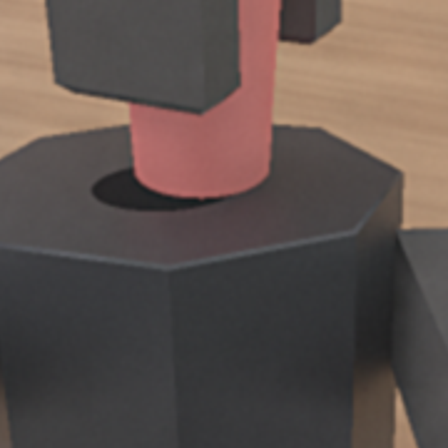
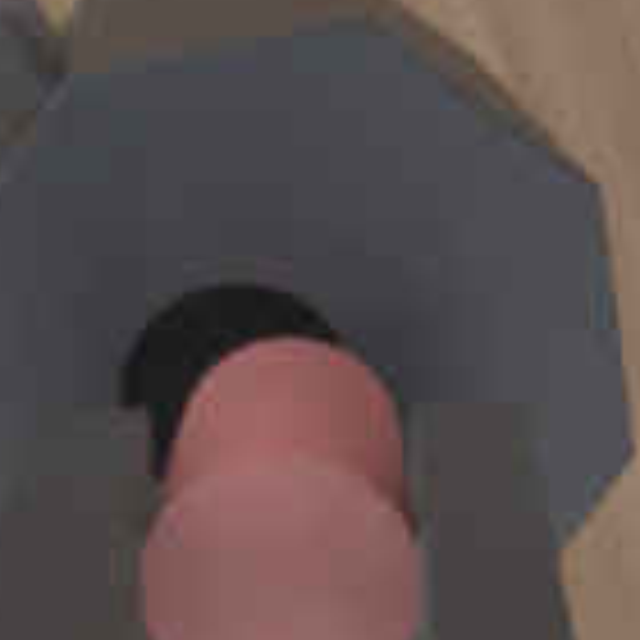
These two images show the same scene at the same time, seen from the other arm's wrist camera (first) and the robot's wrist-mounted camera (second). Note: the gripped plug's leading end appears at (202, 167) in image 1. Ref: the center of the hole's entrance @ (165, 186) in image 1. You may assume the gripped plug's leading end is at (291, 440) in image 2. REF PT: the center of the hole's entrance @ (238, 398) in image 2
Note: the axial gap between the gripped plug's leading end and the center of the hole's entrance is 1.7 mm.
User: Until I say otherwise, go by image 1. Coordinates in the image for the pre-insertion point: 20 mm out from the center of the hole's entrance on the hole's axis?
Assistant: (157, 35)

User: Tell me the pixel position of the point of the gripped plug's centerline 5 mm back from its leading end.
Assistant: (201, 132)

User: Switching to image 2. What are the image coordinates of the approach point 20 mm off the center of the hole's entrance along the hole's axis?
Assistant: (247, 480)

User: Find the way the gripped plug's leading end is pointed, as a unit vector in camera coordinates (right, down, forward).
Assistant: [0.00, -0.40, 0.92]

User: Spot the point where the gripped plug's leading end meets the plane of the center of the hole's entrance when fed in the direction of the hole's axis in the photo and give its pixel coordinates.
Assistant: (289, 433)

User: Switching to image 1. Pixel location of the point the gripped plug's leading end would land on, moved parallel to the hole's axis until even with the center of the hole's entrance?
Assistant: (202, 180)

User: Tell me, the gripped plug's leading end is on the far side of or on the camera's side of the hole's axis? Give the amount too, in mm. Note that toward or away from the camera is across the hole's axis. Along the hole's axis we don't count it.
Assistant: Far side, 1.7 mm

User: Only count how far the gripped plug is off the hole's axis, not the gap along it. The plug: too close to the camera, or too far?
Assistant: Too far

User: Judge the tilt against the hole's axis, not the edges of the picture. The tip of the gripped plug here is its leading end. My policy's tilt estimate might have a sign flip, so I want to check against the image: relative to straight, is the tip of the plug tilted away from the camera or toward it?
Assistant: The tip is tilted away from the camera.
